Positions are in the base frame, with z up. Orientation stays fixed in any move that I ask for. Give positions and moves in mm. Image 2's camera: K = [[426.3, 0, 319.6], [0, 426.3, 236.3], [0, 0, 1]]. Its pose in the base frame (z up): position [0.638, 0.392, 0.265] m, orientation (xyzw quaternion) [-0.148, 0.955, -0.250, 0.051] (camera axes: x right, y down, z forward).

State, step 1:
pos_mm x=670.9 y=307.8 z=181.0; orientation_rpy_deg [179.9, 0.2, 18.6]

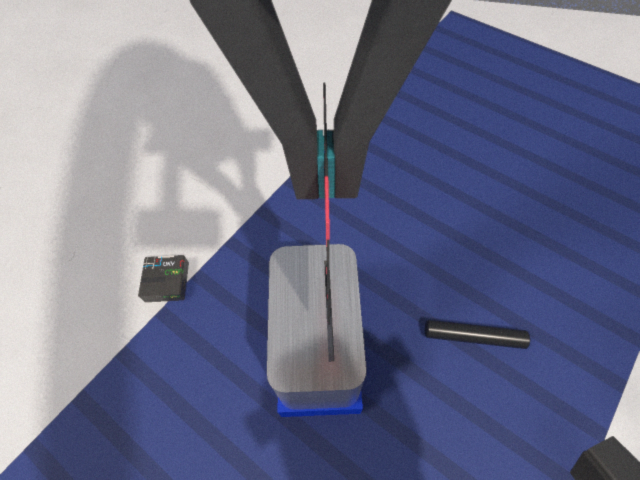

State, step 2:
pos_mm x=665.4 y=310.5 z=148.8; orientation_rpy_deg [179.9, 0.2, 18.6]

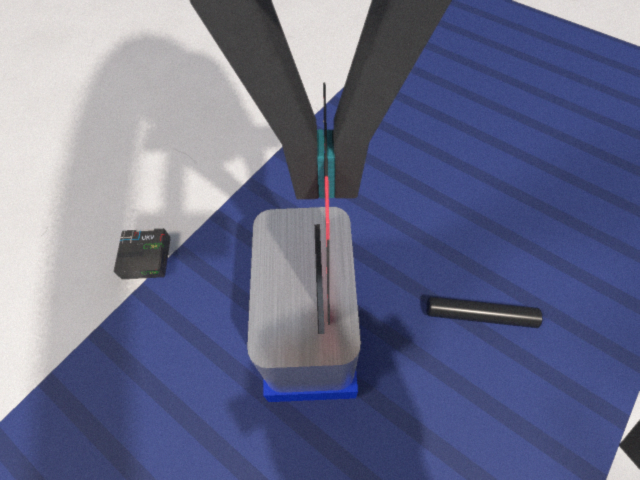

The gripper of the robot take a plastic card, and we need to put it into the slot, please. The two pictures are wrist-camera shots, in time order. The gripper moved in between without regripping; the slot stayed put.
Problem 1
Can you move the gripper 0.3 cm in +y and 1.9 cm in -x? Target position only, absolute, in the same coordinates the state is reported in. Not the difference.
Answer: x=646.4 y=313.5 z=148.8
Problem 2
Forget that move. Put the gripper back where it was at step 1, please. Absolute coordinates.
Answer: x=670.9 y=307.8 z=181.0
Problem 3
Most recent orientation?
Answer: [179.9, 0.2, 18.6]
